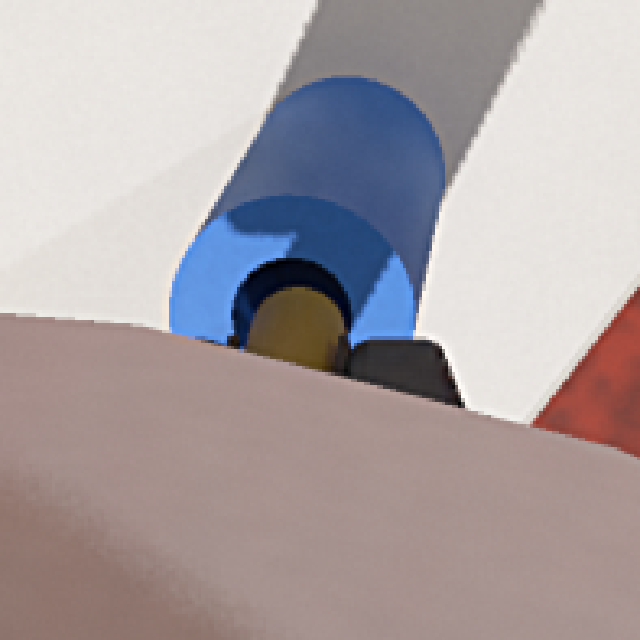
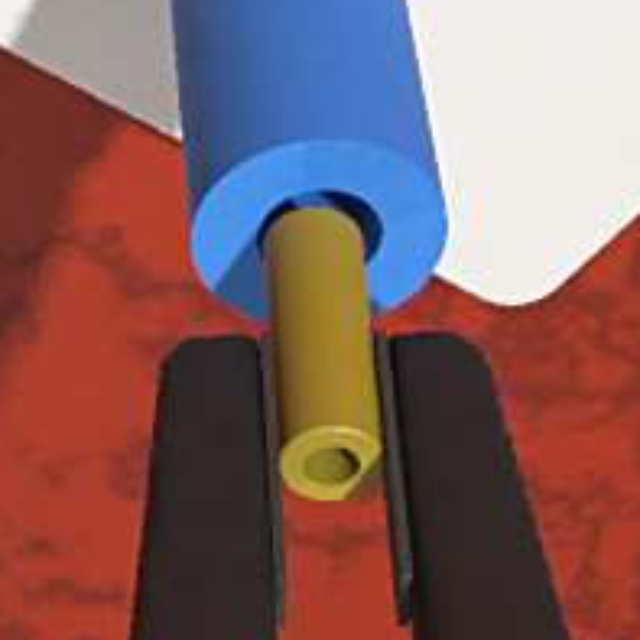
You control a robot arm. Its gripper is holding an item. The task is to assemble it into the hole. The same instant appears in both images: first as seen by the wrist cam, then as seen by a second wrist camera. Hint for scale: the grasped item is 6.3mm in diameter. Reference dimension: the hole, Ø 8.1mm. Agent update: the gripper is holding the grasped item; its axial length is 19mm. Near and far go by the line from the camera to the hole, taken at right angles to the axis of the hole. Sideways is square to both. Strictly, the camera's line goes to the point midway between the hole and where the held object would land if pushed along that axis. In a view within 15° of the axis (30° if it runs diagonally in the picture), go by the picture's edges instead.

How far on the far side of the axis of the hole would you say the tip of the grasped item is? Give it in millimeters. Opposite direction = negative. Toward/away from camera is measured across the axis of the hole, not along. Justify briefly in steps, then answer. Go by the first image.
The first image: leading end at (298, 333), hole at (291, 316)
The second image: leading end at (313, 244), hole at (319, 236)
Let g be the gap along the axis, d the offset away from the first image's camera, and s the offset to the right in the first image
s ≈ 0.8 mm
In the first image it looks 0.9 mm out along the axis: 0.26 g + 0.97 d - 0.01 s = 0.9
In the second image it looks 0.4 mm out along the axis: 0.69 g - 0.64 d - 0.34 s = 0.4
Solving: g = 1.5 mm, d = 0.5 mm
Answer: 0.5
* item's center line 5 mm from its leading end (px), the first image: (293, 353)
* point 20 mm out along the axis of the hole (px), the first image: (259, 398)
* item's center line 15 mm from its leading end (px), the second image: (327, 416)
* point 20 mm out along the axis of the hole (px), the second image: (351, 470)
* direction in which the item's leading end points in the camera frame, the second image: [-0.01, -0.63, 0.78]
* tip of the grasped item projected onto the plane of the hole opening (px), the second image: (310, 228)
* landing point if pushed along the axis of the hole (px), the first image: (300, 328)

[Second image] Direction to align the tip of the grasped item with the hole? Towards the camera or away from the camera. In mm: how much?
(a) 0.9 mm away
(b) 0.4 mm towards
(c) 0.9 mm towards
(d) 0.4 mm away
a
